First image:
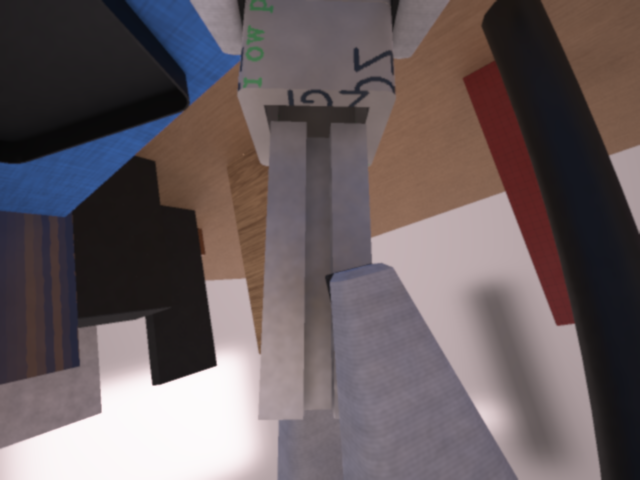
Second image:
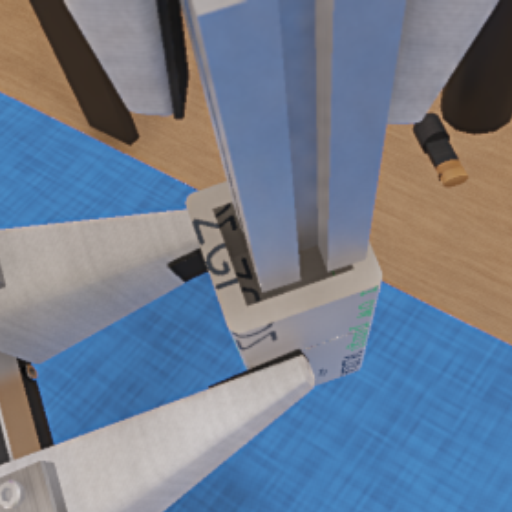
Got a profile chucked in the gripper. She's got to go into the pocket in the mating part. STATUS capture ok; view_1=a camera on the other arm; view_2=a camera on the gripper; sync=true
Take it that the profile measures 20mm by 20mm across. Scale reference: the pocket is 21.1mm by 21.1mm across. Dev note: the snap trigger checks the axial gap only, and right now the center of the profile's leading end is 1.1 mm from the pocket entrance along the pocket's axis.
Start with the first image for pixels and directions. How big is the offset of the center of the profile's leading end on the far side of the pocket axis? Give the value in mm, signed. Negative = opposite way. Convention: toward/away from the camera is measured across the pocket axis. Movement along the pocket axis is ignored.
3.2

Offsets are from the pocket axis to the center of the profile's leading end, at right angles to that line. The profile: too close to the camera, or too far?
Too far

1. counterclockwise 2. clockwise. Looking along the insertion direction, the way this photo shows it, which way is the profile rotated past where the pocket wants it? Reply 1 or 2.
2

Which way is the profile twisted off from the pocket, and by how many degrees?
Clockwise, 2°

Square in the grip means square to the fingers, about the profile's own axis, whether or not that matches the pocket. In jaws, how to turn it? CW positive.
+18°

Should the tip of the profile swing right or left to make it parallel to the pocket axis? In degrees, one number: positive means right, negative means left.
1

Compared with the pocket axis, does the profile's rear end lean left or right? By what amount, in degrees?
right, 1°
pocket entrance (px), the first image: [316, 136]
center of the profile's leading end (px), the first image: [317, 147]
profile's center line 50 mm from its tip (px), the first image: [316, 370]
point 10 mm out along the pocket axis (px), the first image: [315, 175]
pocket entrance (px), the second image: [282, 238]
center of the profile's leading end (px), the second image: [297, 228]
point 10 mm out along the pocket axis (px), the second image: [278, 208]
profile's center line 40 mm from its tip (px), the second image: [283, 45]
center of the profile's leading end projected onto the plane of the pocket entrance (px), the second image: [297, 232]
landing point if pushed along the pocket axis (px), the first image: [317, 143]
